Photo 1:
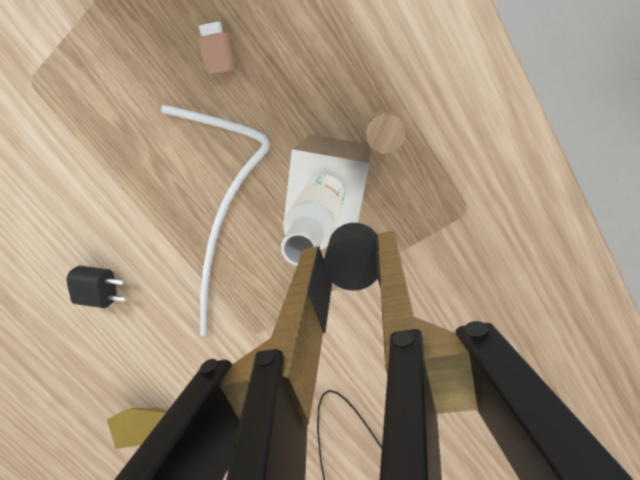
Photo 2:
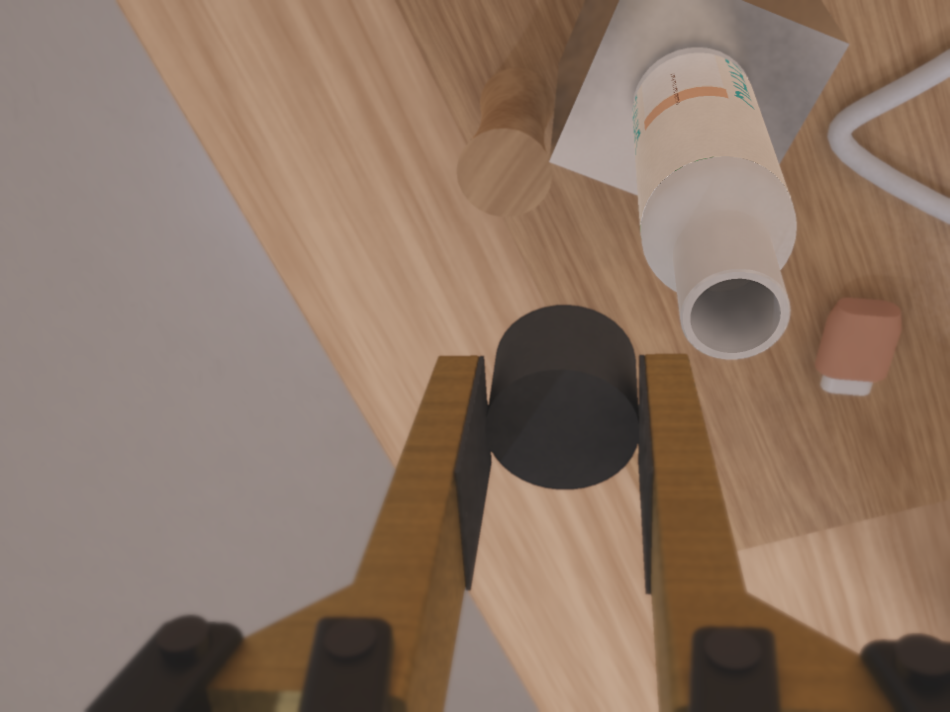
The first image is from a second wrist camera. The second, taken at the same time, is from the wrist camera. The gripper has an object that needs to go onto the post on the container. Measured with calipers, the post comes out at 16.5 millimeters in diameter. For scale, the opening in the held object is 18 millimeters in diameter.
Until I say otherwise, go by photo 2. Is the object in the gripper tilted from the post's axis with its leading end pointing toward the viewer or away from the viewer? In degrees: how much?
0 deg
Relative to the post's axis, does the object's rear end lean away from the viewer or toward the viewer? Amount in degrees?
0 deg
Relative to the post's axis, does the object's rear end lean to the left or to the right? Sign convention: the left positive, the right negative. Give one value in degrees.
0
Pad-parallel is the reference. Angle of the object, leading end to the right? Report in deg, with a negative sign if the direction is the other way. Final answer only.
0
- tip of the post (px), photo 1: (299, 249)
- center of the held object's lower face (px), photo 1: (354, 246)
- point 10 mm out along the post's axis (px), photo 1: (294, 259)
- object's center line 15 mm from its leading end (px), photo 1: (352, 263)
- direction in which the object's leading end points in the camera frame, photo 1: [0.14, -0.39, 0.91]
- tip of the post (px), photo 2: (735, 316)
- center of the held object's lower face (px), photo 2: (565, 363)
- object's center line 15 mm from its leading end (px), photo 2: (562, 425)
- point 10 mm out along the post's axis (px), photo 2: (742, 353)
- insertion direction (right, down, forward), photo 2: [0.10, -0.57, 0.82]
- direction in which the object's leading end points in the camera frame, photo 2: [0.10, -0.56, 0.82]
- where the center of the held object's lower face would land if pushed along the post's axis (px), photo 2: (567, 323)
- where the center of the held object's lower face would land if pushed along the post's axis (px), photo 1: (355, 236)
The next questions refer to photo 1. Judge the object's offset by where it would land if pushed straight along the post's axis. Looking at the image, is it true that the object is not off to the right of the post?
No
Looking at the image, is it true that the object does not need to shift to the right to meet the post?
Yes
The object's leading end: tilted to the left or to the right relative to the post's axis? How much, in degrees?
0 deg
